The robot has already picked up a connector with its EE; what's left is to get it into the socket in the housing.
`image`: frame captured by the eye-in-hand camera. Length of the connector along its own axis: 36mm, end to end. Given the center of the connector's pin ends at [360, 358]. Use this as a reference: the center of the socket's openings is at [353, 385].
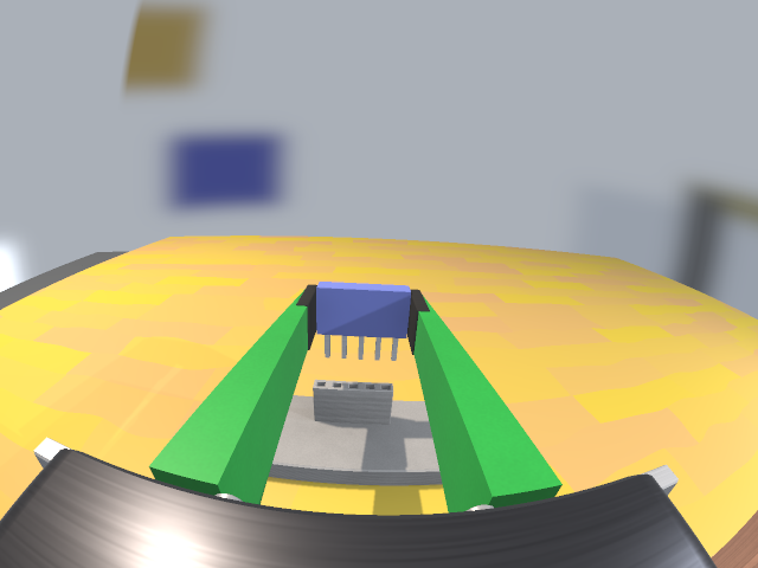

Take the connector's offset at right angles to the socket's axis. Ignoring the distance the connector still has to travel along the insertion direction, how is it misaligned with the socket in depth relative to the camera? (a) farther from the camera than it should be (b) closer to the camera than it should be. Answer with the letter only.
a
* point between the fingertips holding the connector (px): [362, 307]
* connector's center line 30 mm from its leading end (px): [363, 299]
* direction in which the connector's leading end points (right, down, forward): [-0.05, 0.95, 0.30]
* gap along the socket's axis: 14.1 mm
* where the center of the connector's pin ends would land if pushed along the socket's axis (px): [359, 382]
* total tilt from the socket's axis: 0.1°
